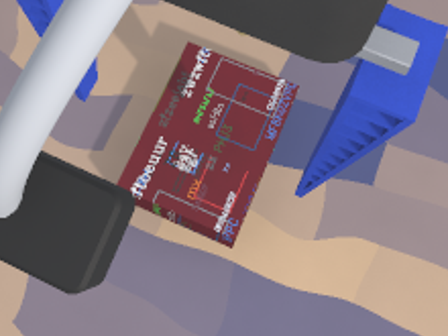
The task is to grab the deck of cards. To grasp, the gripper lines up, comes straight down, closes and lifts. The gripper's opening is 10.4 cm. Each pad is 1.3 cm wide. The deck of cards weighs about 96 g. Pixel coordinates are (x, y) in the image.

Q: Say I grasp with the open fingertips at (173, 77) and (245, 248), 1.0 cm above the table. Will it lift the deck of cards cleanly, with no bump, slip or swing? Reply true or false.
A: false
